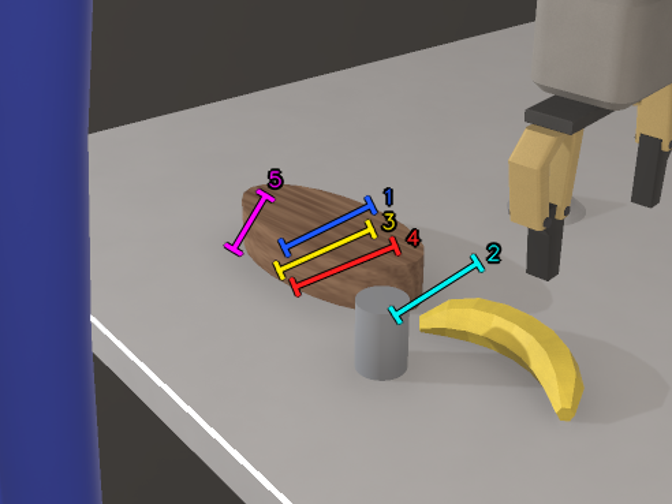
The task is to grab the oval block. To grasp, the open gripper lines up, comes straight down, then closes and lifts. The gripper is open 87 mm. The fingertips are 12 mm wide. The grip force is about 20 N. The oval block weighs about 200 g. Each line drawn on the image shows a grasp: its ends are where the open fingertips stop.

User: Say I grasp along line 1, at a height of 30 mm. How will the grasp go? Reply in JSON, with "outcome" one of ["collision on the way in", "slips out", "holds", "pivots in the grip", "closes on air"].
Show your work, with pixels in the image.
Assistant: Open fingertips: (284, 247) and (370, 205)
Way in: clear.
The fingers overlap it by 6 mm from their tips.
Width at the pads: 73 mm
Once gripped, the pads press on it head-on.
Weight: about 200 g
Center of mass: (329, 244), 4 mm horizontally from the middle of where it's gripped
The pads can hold that.
Answer: {"outcome": "holds"}
